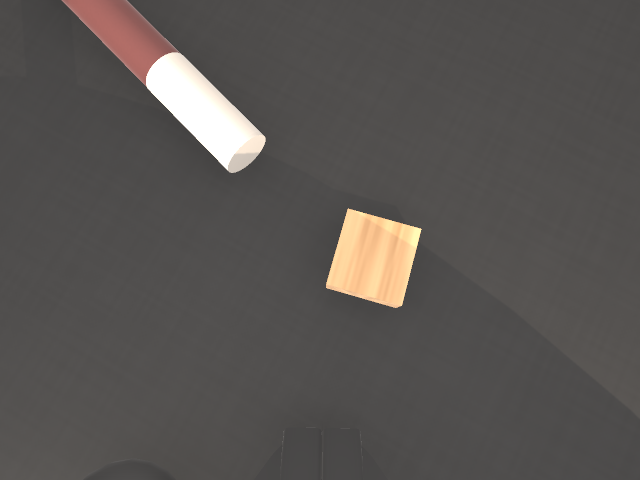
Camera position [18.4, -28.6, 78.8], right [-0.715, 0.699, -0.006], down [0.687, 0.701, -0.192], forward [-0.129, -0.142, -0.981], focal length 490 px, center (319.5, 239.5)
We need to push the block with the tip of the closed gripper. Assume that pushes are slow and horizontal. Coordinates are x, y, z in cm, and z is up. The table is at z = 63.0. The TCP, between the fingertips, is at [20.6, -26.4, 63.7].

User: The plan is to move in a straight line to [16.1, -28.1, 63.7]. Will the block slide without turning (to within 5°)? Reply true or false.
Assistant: false
